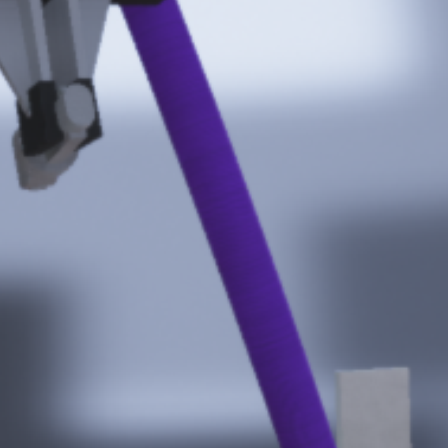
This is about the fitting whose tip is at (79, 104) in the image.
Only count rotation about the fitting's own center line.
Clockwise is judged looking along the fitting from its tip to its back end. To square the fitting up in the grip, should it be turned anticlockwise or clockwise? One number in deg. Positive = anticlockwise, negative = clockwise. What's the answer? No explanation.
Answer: 1
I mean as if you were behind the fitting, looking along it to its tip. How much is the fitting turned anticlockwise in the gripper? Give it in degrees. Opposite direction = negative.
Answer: 1
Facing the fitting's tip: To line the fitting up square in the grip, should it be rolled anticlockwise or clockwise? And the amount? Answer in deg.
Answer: Anticlockwise, 1 deg
